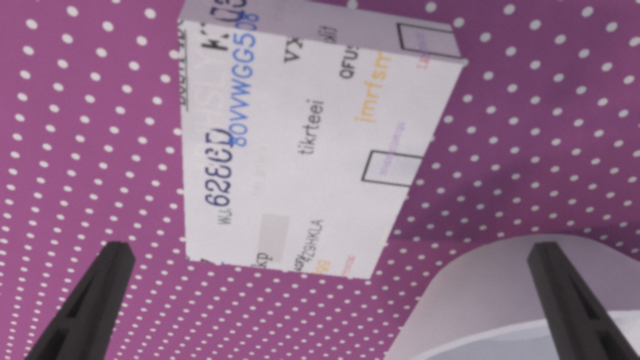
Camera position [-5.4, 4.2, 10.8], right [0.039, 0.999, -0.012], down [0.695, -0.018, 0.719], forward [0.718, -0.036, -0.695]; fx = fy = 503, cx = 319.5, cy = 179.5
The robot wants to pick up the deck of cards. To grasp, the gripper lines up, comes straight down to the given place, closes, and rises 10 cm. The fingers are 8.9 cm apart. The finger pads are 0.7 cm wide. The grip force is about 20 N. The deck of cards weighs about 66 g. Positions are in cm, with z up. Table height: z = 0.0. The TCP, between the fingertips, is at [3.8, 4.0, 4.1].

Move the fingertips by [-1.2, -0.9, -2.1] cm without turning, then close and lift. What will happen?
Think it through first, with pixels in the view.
Open fingertips: [105, 147] and [480, 145]
Their height above the table: 2.0 cm
Way in: clear.
Between the pads: nothing. They close 0.3 cm short of it.
Answer: The fingers miss it, and close on air.
